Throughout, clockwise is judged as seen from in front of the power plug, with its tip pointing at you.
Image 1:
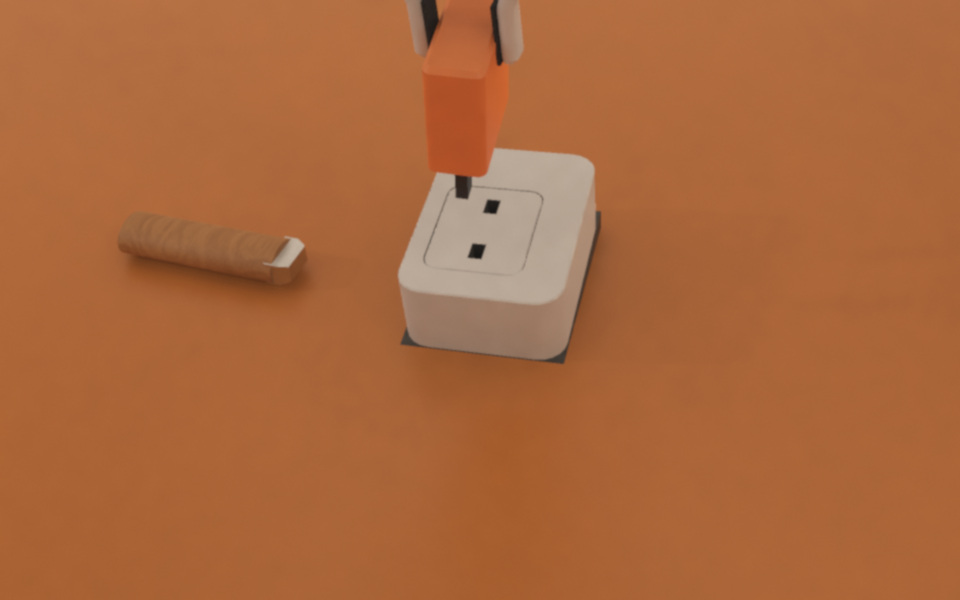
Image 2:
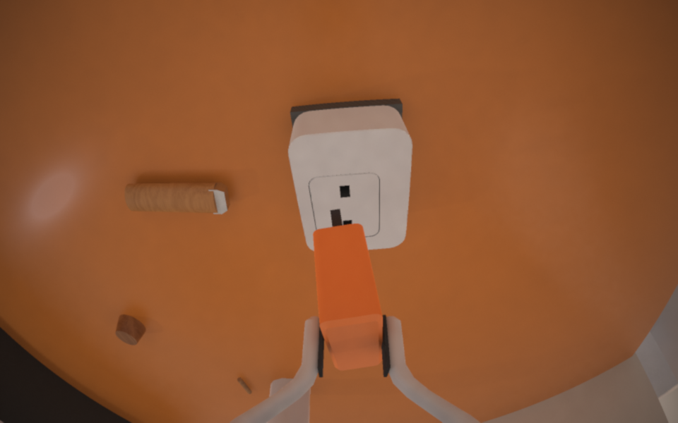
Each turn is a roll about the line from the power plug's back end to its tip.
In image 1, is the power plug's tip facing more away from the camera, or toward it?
Away
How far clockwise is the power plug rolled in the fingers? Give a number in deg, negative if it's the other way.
6
